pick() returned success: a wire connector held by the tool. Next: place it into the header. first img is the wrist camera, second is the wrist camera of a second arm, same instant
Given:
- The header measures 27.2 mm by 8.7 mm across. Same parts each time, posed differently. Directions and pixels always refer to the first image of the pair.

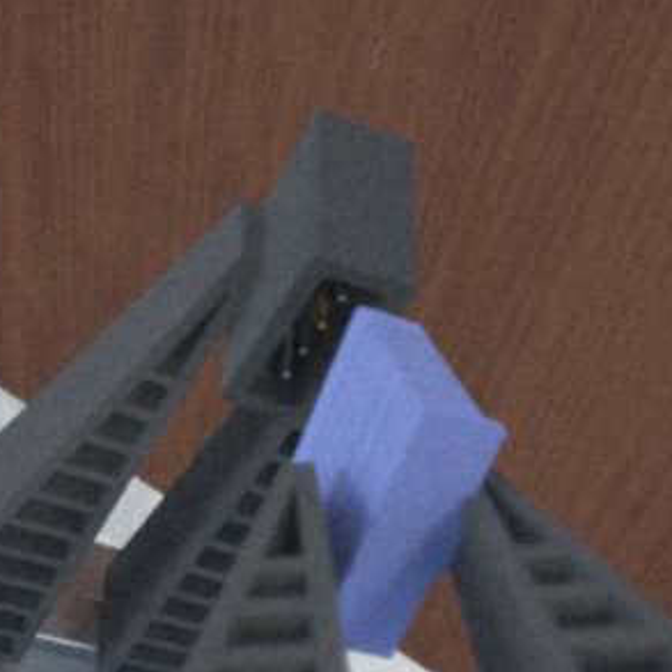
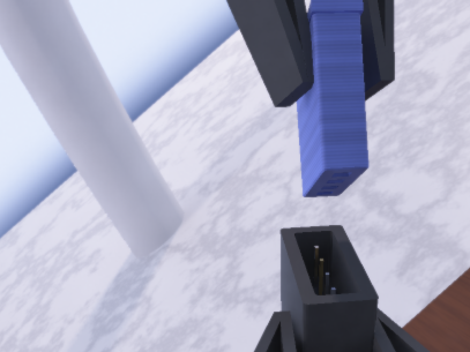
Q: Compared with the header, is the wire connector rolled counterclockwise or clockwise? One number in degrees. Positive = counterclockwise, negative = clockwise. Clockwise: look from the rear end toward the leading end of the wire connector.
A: -1

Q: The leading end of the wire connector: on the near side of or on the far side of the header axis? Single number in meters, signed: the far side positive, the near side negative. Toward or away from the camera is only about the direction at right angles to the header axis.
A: -0.0047

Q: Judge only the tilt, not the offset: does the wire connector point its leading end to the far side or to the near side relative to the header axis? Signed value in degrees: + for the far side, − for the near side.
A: +30
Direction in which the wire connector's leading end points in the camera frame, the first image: [-0.19, -0.53, 0.83]

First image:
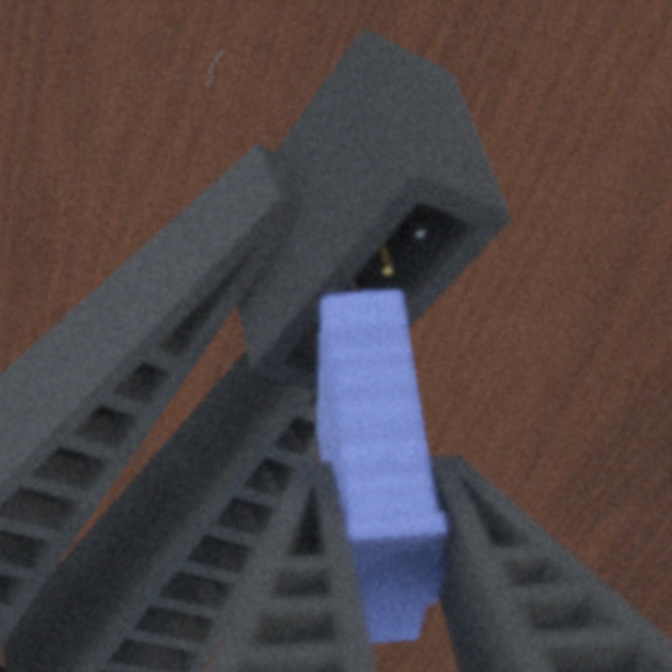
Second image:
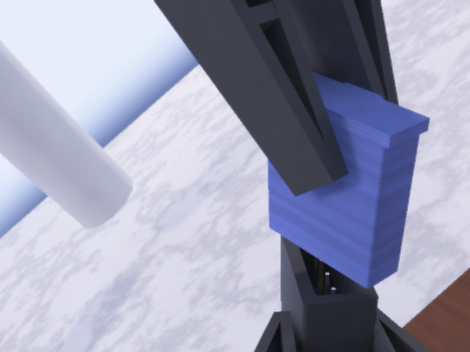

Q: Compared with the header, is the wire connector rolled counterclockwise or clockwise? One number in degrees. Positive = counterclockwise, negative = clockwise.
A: +34

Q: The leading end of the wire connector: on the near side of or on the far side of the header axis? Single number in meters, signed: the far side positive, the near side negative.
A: +0.0037

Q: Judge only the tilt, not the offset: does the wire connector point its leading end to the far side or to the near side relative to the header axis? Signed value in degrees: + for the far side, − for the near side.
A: -5
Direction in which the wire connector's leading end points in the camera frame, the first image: [-0.10, -0.90, 0.43]
